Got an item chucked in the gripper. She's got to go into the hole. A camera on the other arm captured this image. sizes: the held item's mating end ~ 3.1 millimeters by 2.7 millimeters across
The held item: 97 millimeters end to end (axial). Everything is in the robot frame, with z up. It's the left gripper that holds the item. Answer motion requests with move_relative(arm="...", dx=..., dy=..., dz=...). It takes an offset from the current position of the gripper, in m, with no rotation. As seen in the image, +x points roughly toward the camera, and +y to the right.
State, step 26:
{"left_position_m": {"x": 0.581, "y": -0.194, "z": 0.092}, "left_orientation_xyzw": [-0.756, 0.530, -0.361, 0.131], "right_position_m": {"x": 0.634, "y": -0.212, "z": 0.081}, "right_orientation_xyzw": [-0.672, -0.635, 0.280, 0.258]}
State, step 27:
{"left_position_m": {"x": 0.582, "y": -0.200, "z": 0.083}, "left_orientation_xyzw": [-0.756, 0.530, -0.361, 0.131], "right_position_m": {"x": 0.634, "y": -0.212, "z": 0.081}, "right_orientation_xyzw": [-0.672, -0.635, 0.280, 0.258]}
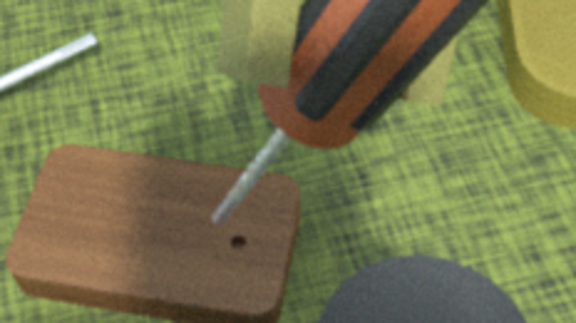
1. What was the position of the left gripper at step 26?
{"x": 0.581, "y": -0.194, "z": 0.092}
